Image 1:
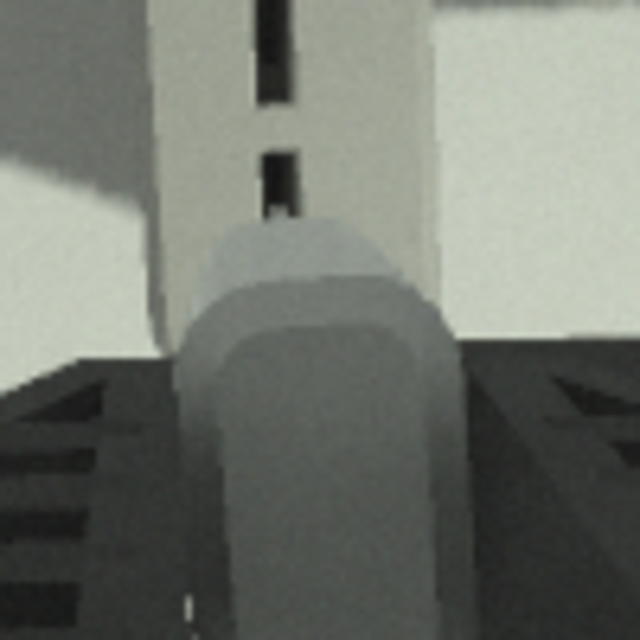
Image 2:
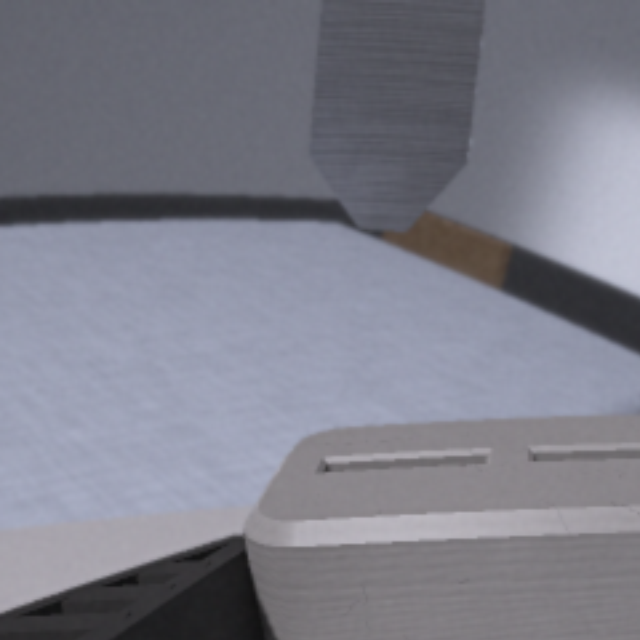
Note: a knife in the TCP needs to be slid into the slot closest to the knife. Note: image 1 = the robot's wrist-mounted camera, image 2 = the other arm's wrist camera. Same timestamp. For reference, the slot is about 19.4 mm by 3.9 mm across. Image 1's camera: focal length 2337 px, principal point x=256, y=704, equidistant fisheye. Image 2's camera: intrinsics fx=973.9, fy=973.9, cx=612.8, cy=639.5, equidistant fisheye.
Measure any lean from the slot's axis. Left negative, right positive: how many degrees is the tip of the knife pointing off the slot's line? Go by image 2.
-8°
